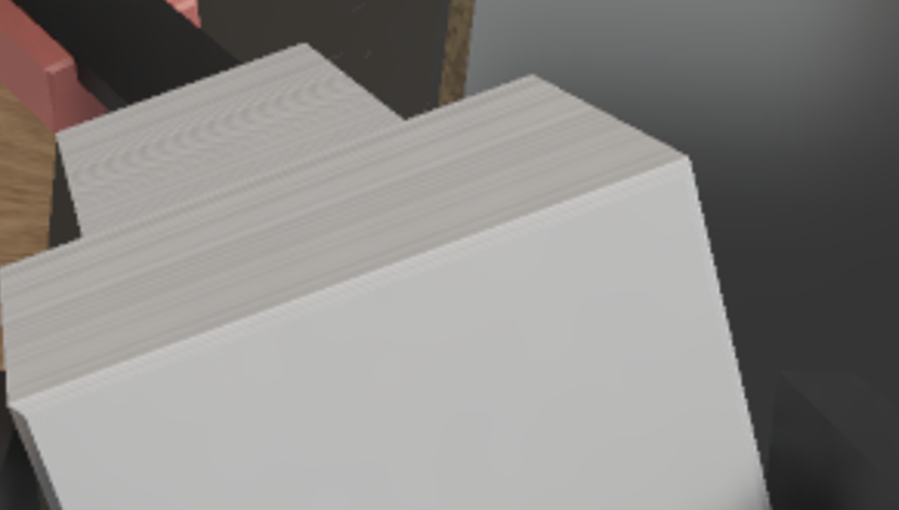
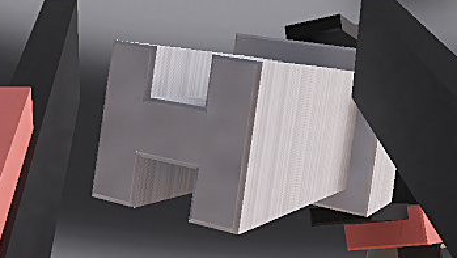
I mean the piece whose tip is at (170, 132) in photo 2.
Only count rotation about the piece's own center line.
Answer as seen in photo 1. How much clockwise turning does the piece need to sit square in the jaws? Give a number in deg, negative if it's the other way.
+18.6

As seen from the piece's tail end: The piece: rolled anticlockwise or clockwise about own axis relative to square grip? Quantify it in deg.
anticlockwise, 18.6°
